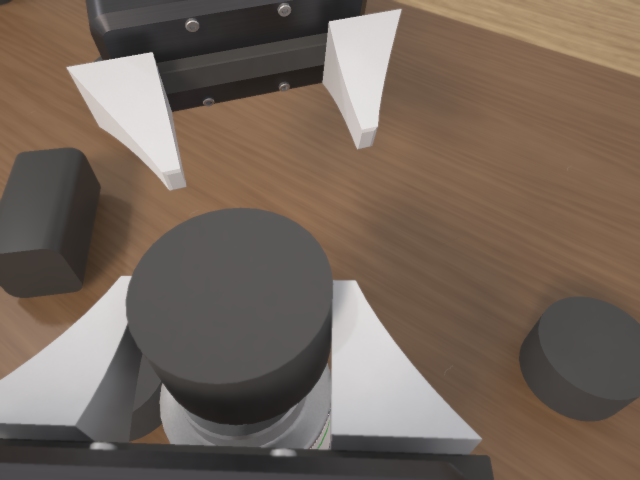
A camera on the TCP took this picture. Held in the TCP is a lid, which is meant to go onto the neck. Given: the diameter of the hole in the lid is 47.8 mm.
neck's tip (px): (240,370)
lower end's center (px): (244,337)
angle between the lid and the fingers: 90°
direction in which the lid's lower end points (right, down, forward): [0.02, 0.62, 0.79]
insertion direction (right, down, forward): [0.02, 0.62, 0.79]
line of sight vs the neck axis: 25°
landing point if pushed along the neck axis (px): (254,372)
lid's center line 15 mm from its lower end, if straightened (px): (238,312)
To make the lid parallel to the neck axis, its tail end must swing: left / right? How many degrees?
0°
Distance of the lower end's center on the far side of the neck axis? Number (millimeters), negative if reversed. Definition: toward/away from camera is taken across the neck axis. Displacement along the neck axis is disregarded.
-2.4
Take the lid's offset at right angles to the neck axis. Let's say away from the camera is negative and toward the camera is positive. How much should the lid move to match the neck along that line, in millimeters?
-2.4 mm
